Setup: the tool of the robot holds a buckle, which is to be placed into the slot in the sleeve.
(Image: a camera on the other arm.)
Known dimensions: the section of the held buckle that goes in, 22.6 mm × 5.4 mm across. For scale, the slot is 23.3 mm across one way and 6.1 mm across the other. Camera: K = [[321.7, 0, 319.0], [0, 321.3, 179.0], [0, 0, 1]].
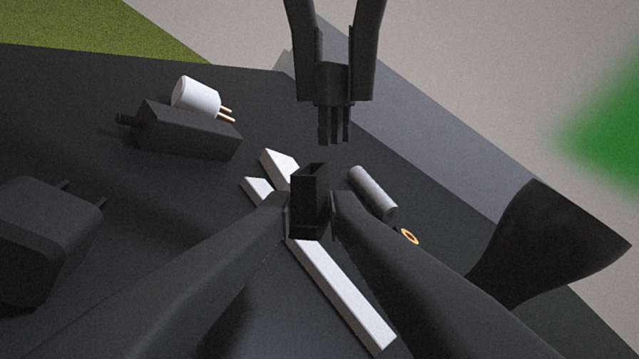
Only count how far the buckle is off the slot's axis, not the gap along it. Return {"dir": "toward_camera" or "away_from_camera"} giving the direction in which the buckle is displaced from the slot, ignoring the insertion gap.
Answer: {"dir": "away_from_camera"}
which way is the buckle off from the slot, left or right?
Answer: right
